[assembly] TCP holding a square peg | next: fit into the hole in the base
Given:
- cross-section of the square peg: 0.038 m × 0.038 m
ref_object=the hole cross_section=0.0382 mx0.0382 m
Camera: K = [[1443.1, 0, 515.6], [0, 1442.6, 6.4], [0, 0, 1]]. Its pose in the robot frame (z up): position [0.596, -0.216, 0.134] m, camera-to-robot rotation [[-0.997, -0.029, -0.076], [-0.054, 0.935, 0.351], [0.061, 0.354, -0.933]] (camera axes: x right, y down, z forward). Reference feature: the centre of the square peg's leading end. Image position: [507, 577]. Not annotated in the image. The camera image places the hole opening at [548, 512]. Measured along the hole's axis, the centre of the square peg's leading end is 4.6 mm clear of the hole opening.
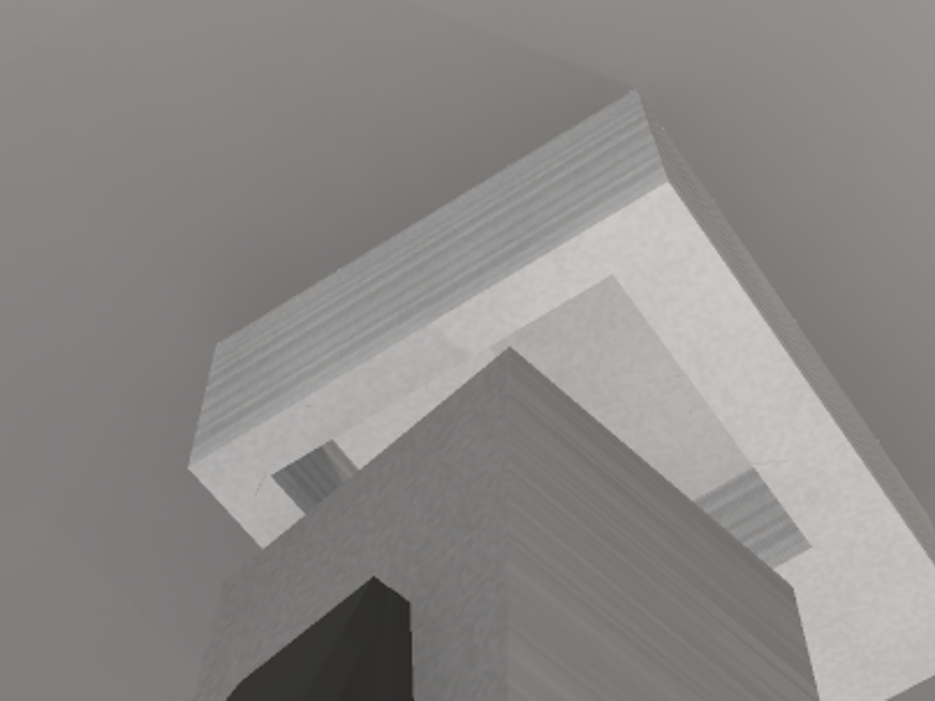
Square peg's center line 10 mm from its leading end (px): [507, 661]
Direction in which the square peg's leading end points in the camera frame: [0.00, -0.38, 0.93]
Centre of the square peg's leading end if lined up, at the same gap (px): [552, 545]
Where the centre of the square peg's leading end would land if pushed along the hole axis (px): [505, 543]
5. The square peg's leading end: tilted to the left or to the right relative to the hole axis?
Right
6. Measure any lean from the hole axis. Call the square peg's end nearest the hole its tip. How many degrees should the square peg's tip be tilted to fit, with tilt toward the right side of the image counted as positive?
-4°
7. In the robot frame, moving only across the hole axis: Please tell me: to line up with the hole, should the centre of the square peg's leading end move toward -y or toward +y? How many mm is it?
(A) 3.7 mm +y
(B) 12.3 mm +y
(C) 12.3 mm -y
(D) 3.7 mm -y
D
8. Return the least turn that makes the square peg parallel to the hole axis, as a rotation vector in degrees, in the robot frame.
[2, -3, 0]
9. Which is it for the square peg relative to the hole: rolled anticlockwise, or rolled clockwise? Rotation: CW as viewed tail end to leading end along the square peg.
Anticlockwise
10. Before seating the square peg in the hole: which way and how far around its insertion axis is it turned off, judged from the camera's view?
counterclockwise 12°
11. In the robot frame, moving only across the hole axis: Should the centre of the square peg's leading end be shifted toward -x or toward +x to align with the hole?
-x
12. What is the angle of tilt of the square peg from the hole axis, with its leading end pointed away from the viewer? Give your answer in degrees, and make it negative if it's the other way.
-1
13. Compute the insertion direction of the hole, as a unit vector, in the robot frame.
[0.00, 0.00, -1.00]
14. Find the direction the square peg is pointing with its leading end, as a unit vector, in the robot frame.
[-0.06, -0.03, -1.00]
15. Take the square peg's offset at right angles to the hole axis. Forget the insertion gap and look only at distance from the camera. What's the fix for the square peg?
Move it toward the camera.
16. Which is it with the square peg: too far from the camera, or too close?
Too far from the camera, 3.2 mm.
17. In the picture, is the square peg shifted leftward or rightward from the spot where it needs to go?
It's shifted leftward.
